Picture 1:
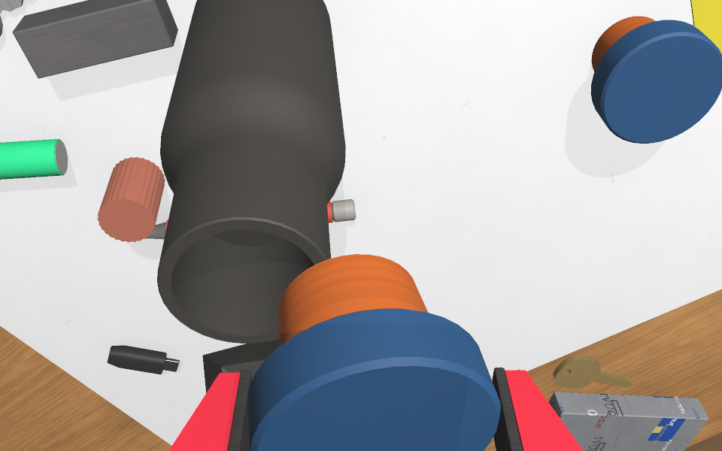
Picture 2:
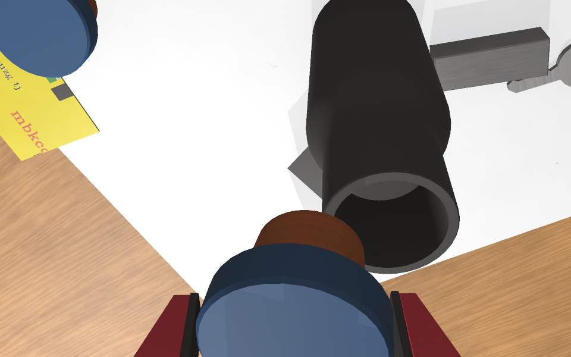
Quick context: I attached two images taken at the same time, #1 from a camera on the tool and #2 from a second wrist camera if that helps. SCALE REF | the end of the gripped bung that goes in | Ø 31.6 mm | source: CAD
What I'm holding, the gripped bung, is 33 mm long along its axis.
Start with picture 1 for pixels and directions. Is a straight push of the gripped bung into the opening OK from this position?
No. Swing the gripped bung's back end 5.3° to the left, pivoting on its leading end. Shift the gripped bung 22 mm to the left and 3 mm away from the viewer. Then push it straight in.
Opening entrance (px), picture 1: (246, 286)
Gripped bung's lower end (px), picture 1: (349, 305)
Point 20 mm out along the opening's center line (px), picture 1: (241, 356)
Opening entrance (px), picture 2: (389, 226)
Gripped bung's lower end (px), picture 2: (309, 253)
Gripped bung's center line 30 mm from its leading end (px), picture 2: (293, 342)
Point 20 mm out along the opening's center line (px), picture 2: (396, 279)
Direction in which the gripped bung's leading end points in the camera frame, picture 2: [0.16, -0.56, 0.82]
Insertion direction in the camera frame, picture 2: [0.06, -0.59, 0.81]
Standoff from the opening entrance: 10 mm
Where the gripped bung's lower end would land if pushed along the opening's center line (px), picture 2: (310, 228)
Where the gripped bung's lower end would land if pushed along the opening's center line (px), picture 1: (346, 273)
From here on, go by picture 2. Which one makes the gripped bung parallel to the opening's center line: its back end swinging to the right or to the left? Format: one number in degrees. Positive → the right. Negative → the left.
5.1
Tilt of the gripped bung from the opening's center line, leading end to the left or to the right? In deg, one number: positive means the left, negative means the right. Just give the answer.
-5.1
